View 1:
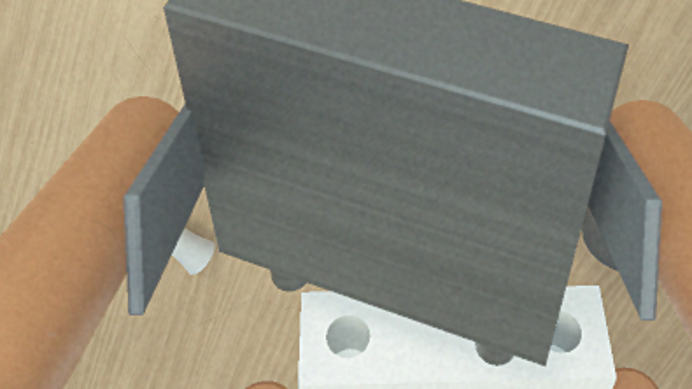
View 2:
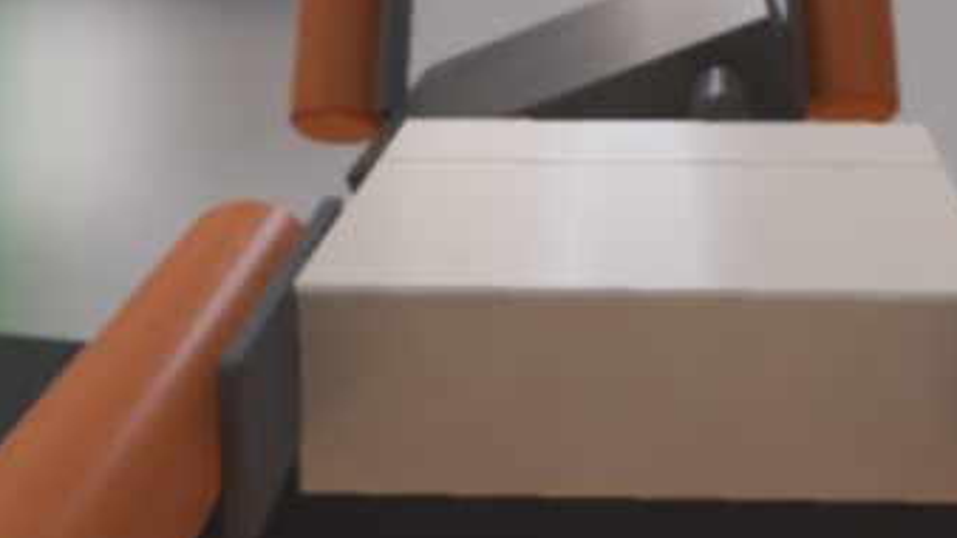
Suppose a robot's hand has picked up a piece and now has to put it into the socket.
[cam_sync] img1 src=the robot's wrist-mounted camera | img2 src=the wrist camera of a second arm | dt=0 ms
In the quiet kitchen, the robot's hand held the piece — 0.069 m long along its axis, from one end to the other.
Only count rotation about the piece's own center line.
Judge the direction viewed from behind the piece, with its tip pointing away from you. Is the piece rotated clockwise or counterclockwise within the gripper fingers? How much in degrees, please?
clockwise, 20°

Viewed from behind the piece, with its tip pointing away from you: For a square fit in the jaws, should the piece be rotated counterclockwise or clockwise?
counterclockwise
